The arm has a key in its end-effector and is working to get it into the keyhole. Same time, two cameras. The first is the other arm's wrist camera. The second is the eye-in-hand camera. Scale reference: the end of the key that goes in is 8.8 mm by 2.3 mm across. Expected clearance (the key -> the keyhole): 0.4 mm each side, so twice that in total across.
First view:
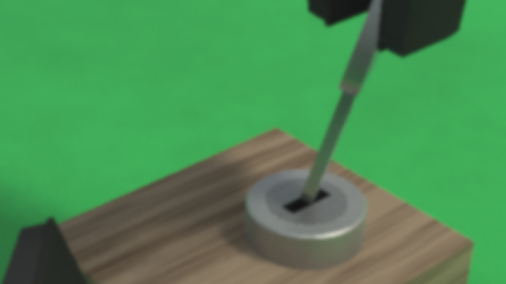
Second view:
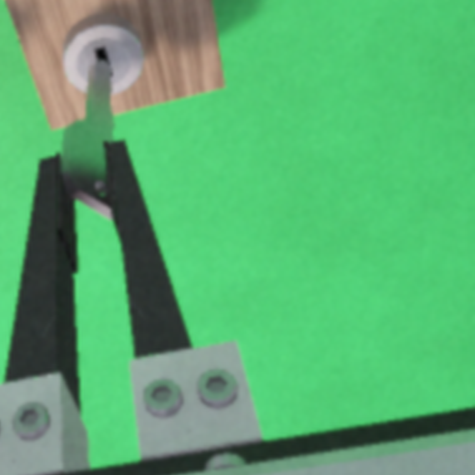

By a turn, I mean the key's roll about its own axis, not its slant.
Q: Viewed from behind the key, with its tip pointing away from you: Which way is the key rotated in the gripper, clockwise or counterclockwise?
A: Counterclockwise

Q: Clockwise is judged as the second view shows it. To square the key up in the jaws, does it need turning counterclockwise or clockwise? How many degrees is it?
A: Clockwise, 31.9 deg

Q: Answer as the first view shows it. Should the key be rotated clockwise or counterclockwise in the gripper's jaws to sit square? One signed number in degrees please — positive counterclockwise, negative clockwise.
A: -31.9

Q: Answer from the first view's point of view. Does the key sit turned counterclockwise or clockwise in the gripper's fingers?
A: Counterclockwise
